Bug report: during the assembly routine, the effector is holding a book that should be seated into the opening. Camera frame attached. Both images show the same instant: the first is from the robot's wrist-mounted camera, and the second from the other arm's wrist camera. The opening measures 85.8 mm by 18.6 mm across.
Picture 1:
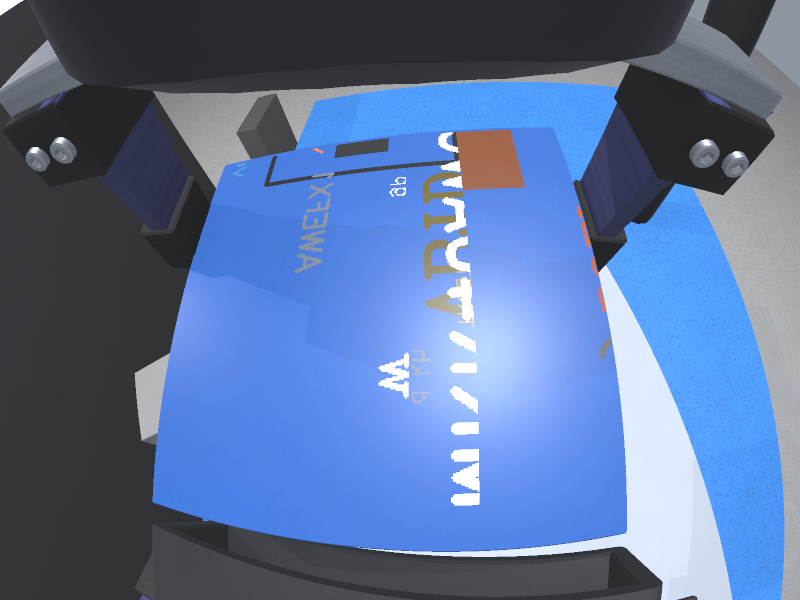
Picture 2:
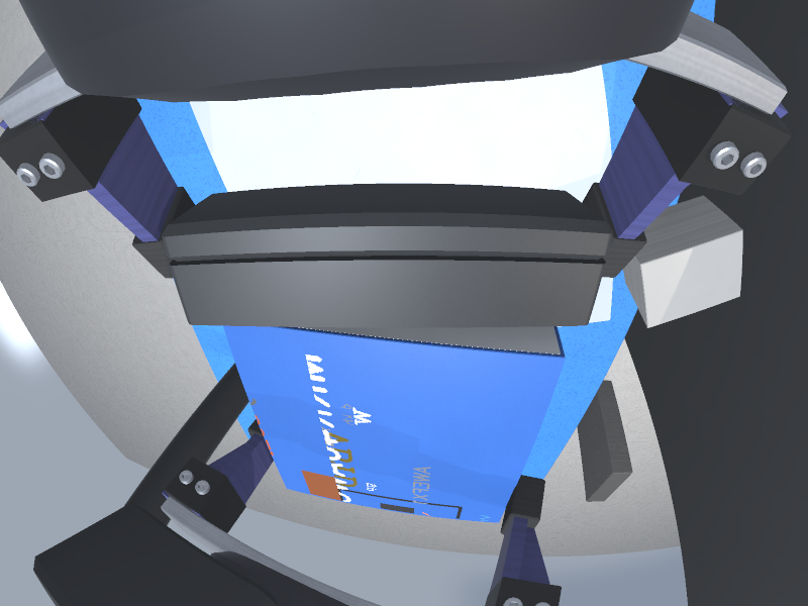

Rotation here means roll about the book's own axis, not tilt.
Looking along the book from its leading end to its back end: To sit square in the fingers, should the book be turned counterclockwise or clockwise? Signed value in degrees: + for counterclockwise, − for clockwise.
-10
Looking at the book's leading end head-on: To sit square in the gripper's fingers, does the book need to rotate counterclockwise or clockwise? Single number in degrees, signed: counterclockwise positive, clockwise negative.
-10
